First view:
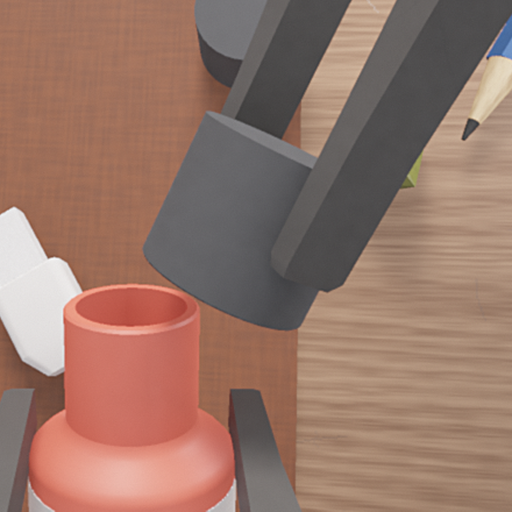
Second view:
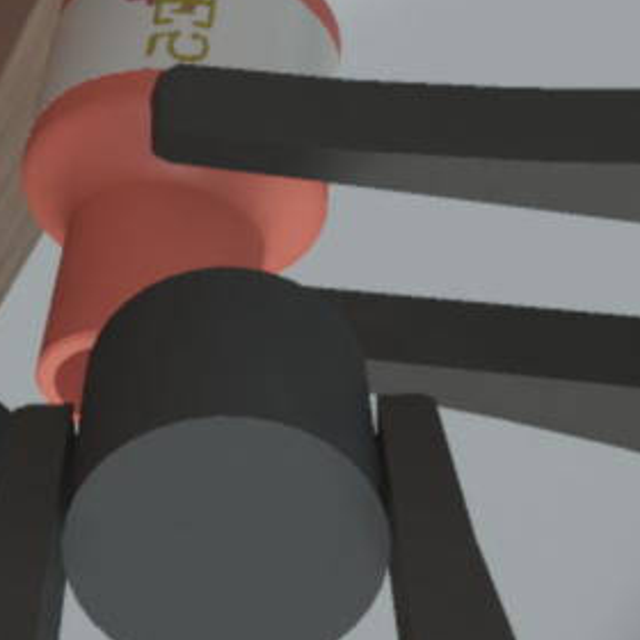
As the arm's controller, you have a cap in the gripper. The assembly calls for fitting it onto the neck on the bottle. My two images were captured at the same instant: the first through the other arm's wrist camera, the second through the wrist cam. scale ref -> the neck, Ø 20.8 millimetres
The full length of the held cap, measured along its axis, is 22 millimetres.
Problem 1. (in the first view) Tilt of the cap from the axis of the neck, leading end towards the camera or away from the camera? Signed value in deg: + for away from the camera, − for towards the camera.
-1
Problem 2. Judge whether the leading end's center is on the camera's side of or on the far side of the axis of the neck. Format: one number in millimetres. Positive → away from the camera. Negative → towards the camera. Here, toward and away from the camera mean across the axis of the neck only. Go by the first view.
-5
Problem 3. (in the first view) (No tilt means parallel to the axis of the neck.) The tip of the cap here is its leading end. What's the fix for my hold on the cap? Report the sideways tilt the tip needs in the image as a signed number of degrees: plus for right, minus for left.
24°
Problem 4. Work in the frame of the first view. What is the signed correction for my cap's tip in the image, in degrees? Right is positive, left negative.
24°
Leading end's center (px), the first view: [221, 285]
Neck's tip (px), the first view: [131, 305]
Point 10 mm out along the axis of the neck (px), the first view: [131, 242]
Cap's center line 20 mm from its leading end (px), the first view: [283, 160]
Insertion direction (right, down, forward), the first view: [0.00, 0.97, 0.25]
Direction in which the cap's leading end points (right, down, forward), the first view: [-0.41, 0.89, 0.22]
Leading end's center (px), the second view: [226, 386]
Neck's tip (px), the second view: [140, 392]
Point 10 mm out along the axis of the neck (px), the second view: [125, 486]
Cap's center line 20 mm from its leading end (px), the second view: [226, 538]
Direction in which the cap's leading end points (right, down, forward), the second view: [-0.01, -0.41, 0.91]
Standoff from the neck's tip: 5 mm
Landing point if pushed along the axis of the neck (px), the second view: [232, 337]
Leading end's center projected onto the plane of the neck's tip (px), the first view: [220, 319]
